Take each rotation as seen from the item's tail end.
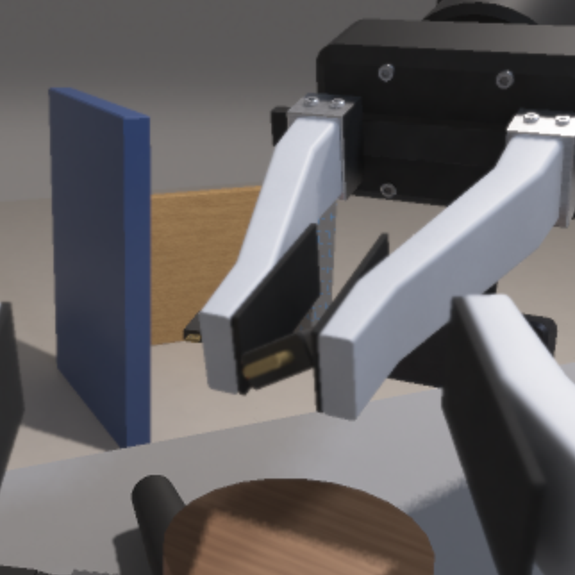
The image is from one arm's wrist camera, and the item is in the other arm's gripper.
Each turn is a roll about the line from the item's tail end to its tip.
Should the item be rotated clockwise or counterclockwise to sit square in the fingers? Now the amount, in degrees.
Counterclockwise, 30°
